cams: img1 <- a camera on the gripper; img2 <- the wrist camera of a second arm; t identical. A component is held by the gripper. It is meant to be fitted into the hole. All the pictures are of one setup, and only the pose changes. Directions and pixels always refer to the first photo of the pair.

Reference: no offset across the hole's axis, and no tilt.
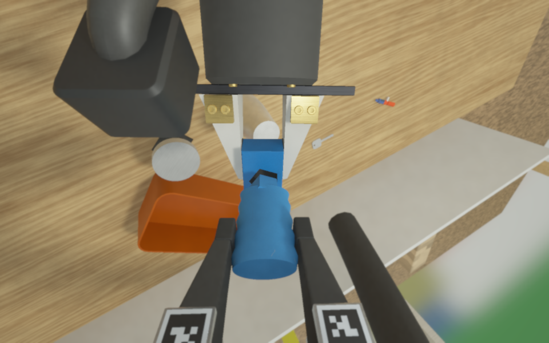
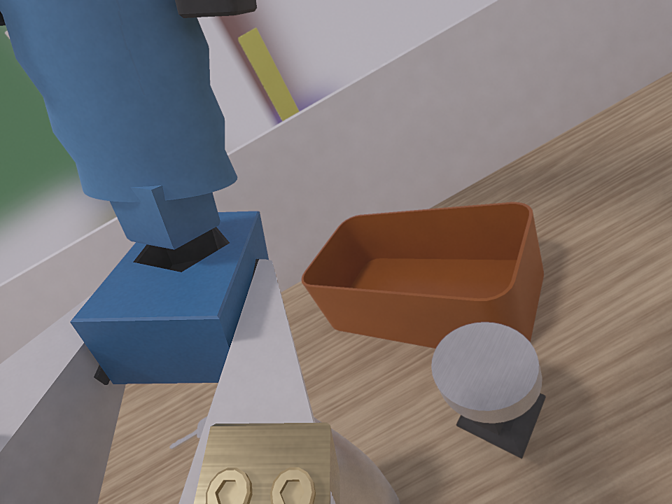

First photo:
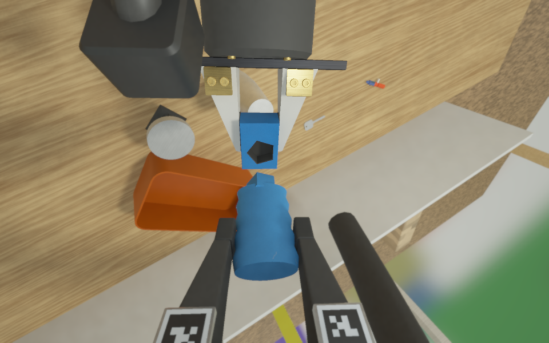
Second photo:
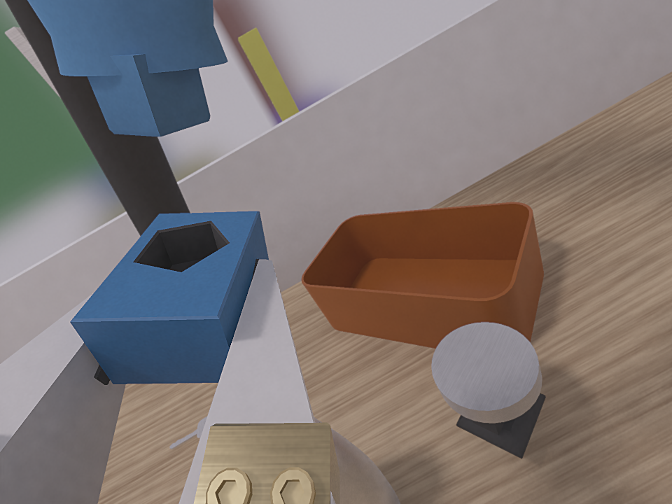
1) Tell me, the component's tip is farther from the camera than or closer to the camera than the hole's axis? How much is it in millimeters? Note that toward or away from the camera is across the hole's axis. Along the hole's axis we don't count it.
Farther, 8.3 mm

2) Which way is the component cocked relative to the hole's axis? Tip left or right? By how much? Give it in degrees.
0 deg

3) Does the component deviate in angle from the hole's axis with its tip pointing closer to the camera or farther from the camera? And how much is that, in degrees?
0 deg

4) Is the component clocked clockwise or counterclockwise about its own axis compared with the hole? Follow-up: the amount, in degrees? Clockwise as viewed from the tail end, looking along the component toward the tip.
Counterclockwise, 1 deg
